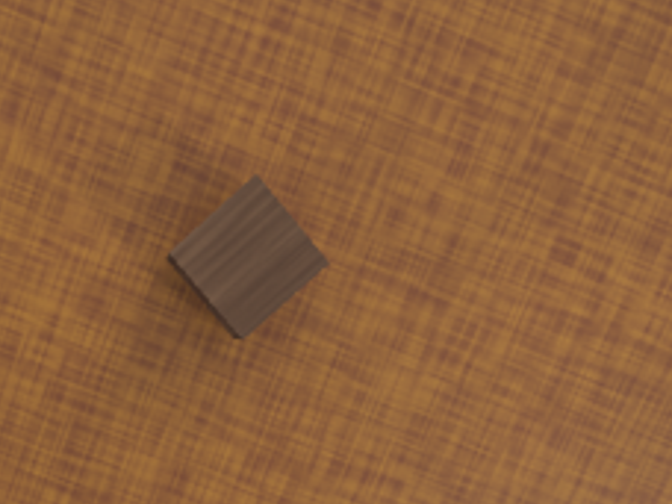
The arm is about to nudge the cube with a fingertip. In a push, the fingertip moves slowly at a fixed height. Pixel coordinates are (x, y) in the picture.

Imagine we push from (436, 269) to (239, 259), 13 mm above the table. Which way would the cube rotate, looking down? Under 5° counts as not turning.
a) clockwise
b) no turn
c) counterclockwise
b
